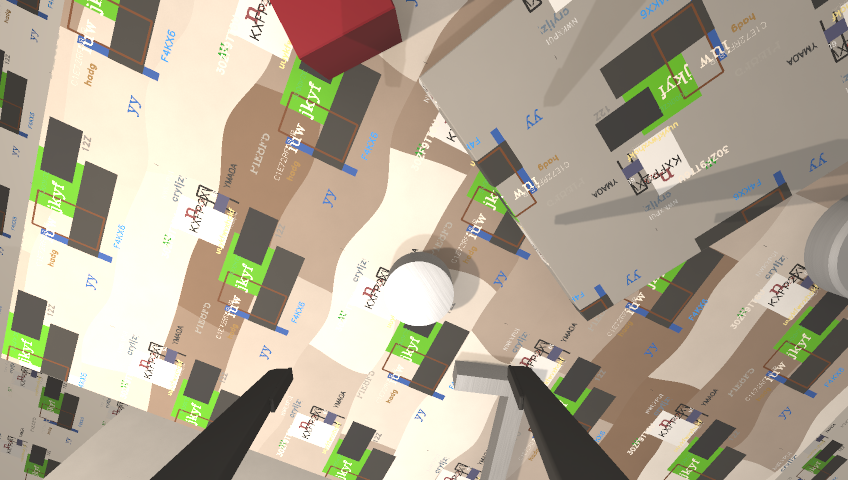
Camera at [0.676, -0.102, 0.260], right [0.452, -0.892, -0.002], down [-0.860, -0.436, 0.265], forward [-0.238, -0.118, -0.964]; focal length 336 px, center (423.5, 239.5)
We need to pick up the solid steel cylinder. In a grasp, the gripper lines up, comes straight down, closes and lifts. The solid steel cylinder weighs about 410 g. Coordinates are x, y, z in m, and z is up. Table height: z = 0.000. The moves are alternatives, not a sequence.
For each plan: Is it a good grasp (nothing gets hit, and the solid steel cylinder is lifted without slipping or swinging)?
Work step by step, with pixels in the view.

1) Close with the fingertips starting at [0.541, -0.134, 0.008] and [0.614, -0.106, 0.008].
Open fingertips: [385, 315] and [392, 224]
Their height above the table: 0.008 m
Way in: clear.
The fingers overlap it by 0.016 m from their tips.
They only catch its edge, so the first finger pushes it aside.
Answer: No.

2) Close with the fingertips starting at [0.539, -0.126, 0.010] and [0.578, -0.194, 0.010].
Open fingertips: [375, 315] and [470, 310]
Their height above the table: 0.010 m
Way in: clear.
The fingers overlap it by 0.014 m from their tips.
They only catch its edge, so the first finger pushes it aside.
Answer: No.
